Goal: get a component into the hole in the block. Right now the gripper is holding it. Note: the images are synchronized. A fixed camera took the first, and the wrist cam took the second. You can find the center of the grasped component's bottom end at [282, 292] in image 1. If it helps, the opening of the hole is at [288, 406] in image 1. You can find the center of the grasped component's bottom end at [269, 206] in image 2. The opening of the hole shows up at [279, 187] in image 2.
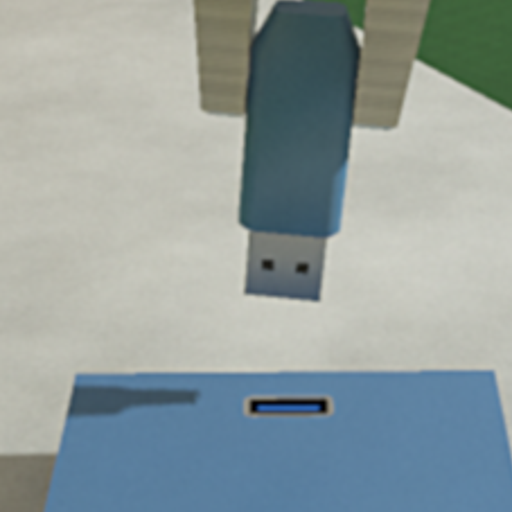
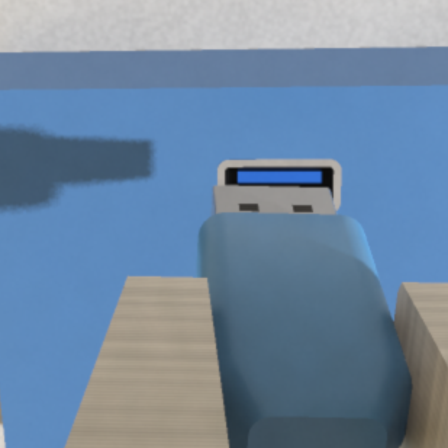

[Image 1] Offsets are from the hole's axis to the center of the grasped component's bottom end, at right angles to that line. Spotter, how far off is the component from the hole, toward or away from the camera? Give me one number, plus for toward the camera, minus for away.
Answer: -5 mm
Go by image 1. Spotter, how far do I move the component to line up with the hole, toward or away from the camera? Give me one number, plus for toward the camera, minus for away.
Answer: +5 mm
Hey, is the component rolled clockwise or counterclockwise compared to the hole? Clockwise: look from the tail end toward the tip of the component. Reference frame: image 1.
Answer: Clockwise
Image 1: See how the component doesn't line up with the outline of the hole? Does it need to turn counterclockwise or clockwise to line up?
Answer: counterclockwise
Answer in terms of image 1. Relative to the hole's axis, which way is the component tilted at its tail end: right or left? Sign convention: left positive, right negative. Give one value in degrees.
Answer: -5
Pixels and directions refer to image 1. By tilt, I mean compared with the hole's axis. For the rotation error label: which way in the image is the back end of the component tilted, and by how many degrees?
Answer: Right, 5°
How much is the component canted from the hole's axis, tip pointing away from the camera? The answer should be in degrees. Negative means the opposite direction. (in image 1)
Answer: 2
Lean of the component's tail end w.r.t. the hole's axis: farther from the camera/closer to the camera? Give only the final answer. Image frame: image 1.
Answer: Closer
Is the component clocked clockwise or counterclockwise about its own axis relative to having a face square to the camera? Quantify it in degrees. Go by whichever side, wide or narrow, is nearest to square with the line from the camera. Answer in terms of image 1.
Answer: 2 degrees clockwise
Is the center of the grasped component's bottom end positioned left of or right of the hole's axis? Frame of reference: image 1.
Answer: Left
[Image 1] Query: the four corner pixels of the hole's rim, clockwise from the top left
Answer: [249, 399], [327, 398], [328, 413], [248, 414]
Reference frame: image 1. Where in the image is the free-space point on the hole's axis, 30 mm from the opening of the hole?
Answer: [287, 232]
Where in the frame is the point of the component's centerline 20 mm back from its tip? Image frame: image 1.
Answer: [294, 173]
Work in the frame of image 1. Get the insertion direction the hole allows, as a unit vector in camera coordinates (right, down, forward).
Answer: [0.06, 0.85, 0.53]
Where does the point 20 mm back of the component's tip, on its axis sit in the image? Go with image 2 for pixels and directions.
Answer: [286, 295]
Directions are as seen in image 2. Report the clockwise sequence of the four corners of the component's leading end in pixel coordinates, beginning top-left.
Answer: [212, 184], [330, 187], [326, 227], [210, 225]
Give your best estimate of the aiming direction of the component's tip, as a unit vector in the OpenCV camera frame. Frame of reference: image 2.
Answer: [-0.01, -0.51, 0.86]
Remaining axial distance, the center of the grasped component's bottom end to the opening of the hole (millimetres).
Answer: 18 mm
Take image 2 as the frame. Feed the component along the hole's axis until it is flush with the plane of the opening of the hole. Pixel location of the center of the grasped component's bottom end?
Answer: [272, 147]
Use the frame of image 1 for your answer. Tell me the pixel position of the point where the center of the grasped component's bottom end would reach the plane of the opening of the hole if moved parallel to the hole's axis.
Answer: [283, 392]
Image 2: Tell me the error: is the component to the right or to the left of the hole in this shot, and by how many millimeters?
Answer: To the left, 1 millimeter
